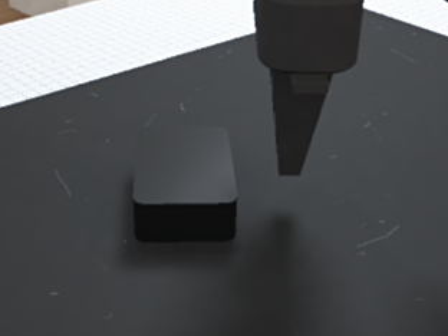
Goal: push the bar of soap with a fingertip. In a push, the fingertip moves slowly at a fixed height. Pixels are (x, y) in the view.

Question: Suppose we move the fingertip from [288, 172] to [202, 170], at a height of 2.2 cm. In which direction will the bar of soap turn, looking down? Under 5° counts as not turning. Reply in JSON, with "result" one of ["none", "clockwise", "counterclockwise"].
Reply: {"result": "none"}
